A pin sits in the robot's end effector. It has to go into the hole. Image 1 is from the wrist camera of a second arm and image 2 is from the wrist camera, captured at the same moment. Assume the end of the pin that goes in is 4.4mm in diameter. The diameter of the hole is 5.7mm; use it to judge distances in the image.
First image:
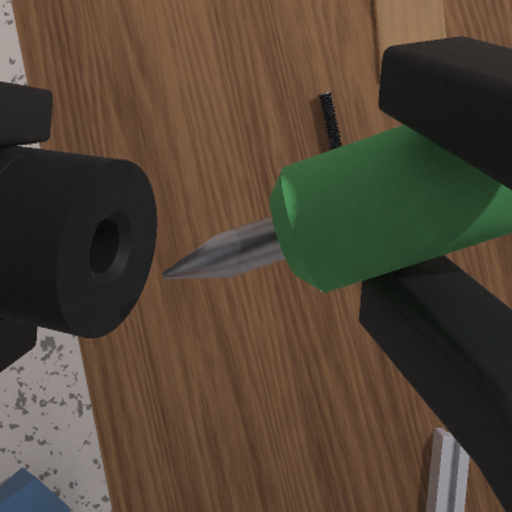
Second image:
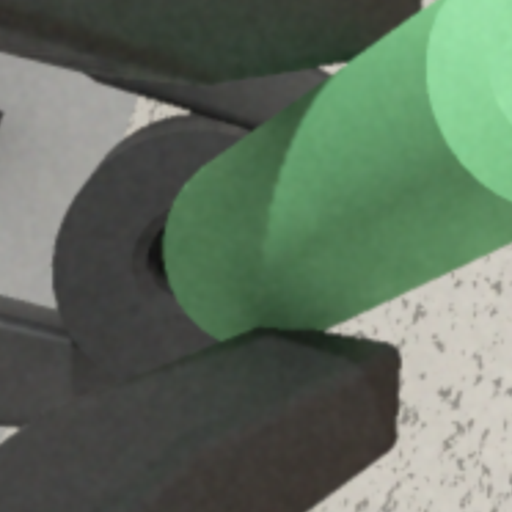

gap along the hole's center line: 6 mm
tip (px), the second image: (178, 297)
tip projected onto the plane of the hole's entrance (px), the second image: (179, 284)
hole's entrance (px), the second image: (189, 258)
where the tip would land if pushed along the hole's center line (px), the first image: (110, 265)
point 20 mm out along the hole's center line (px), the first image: (292, 280)
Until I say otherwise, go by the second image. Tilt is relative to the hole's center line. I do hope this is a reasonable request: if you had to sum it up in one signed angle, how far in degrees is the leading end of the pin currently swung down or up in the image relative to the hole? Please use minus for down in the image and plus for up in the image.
-18°
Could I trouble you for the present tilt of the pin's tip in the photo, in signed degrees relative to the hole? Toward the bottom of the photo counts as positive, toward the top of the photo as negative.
+18°
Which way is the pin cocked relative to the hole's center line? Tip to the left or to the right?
left
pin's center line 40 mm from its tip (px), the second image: (453, 135)
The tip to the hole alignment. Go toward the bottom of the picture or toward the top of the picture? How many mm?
up, 2 mm
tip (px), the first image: (163, 275)
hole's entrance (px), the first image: (111, 247)
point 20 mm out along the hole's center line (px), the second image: (187, 301)
